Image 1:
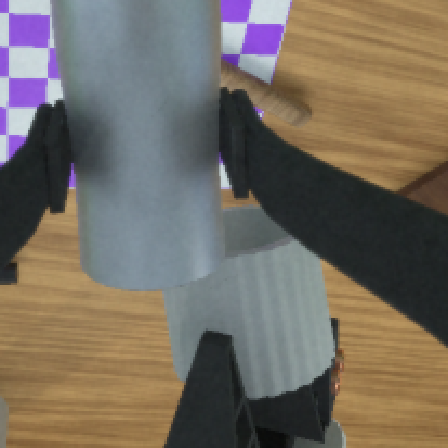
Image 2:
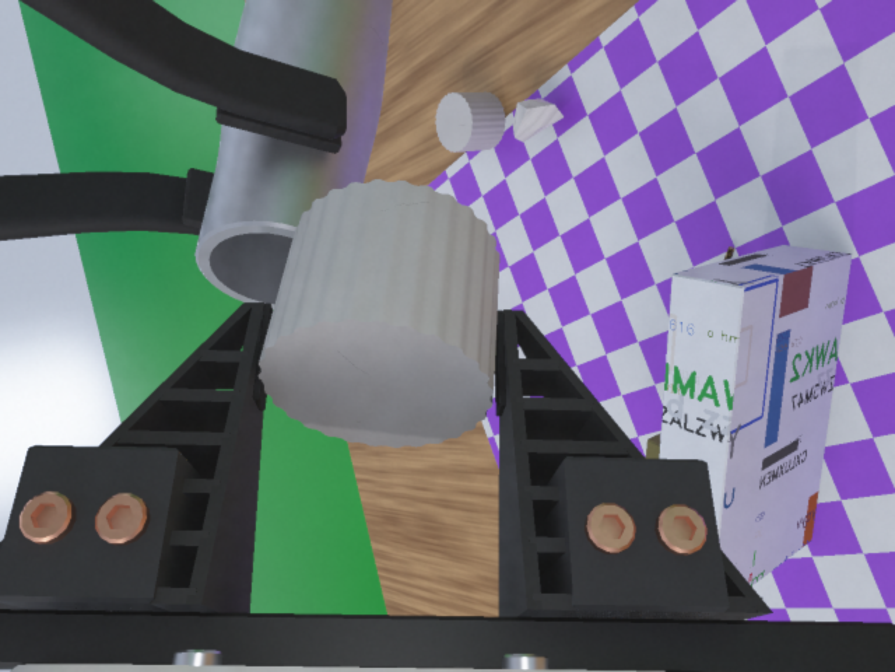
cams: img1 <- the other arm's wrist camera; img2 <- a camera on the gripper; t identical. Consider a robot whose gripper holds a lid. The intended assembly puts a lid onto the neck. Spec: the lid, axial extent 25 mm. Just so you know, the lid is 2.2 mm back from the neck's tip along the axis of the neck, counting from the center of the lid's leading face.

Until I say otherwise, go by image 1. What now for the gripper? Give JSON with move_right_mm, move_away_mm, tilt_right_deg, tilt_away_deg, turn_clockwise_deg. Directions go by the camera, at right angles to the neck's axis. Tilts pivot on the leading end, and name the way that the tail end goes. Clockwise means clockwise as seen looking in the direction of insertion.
{"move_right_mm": -15.7, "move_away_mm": -16.4, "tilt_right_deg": -5, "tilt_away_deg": 5, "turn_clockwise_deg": 0}
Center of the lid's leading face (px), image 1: (233, 228)
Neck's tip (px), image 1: (152, 257)
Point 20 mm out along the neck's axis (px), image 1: (160, 367)
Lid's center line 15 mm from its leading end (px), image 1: (245, 304)
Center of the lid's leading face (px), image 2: (396, 257)
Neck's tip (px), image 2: (274, 271)
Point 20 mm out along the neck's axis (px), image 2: (255, 378)
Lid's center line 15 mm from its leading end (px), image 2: (384, 334)
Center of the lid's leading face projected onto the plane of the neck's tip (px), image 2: (397, 246)
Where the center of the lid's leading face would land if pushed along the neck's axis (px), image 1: (233, 218)
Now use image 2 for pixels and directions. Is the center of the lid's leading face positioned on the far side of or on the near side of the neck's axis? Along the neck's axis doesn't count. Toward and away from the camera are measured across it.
Near side
